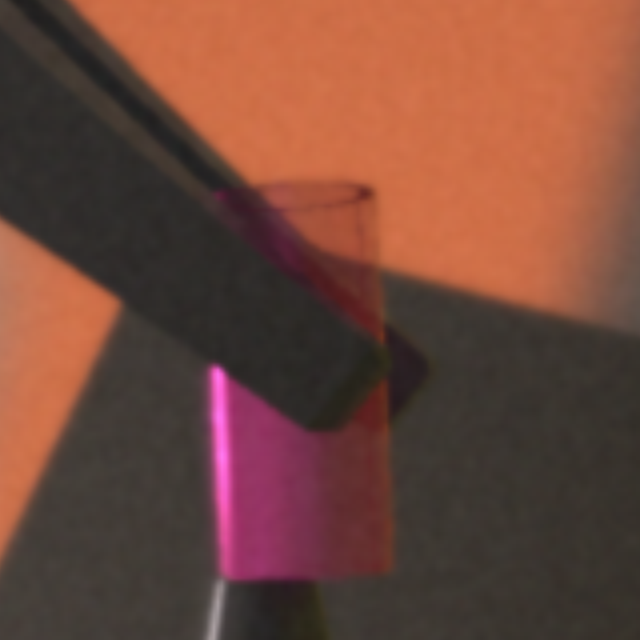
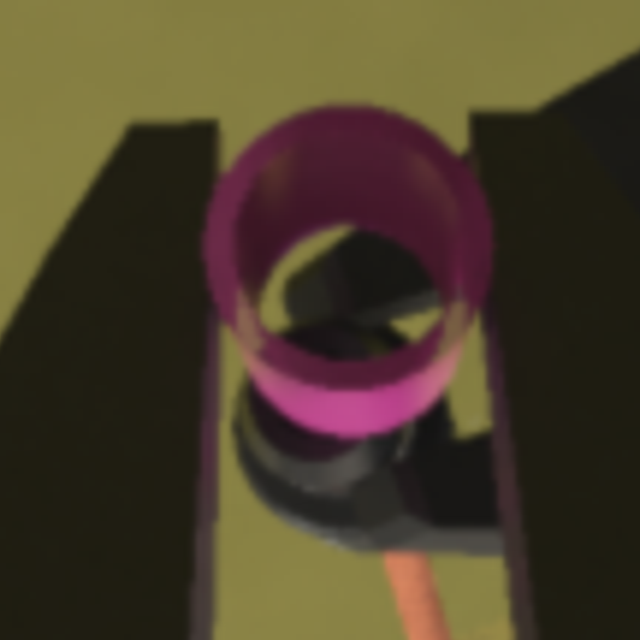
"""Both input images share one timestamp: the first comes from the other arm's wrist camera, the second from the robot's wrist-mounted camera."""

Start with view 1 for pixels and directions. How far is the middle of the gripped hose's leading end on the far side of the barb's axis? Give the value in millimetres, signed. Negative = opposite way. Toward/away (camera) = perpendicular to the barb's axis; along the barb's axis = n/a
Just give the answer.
-3.2
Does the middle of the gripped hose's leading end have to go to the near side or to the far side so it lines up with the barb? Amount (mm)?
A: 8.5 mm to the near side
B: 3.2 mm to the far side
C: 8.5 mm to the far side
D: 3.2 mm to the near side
B
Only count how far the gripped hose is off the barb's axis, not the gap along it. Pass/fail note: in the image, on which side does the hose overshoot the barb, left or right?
Right
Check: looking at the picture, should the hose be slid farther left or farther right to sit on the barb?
Farther left
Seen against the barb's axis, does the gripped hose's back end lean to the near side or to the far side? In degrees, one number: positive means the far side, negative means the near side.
-3
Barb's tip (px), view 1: [267, 578]
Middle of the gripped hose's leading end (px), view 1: [307, 572]
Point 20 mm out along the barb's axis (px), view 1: [259, 311]
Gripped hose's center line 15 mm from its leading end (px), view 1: [298, 365]
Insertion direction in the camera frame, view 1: [0.03, 1.00, -0.01]
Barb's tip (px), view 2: [314, 392]
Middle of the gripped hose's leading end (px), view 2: [351, 319]
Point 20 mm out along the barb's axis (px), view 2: [282, 354]
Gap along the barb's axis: 0.5 mm
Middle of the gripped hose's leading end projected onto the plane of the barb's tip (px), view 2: [351, 320]
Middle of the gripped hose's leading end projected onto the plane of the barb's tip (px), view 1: [308, 579]
